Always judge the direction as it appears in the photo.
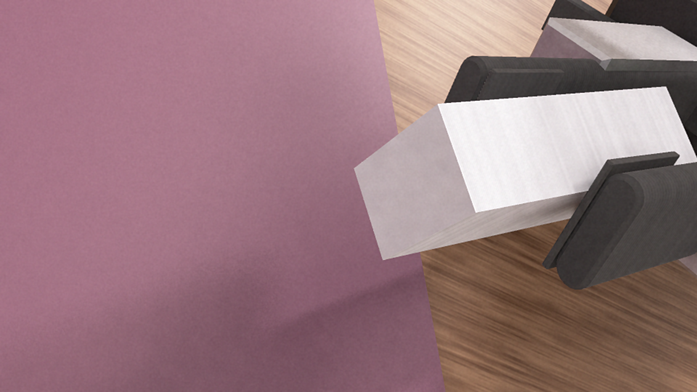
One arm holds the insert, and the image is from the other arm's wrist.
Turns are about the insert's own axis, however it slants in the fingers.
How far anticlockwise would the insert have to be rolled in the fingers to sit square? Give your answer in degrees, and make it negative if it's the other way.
31
